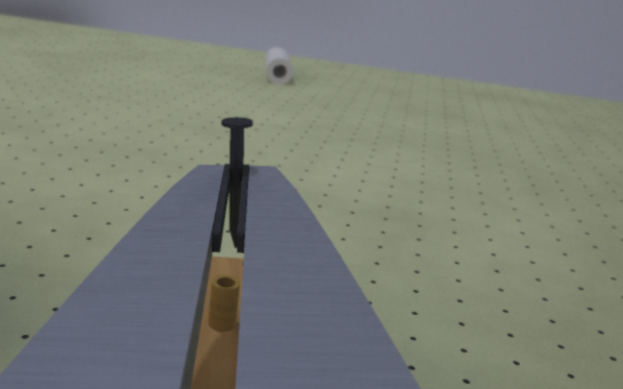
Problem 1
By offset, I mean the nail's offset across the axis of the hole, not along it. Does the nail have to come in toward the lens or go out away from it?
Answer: out
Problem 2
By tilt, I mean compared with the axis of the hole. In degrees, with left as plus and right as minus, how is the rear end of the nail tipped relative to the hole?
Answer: +4°
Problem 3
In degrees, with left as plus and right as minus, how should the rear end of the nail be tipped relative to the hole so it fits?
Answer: -4°
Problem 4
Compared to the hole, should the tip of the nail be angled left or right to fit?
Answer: Left.
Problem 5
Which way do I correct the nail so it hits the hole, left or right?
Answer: left
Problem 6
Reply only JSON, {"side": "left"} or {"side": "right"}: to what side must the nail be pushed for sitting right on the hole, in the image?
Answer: {"side": "left"}
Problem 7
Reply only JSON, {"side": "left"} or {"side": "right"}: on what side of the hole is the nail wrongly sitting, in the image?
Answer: {"side": "right"}
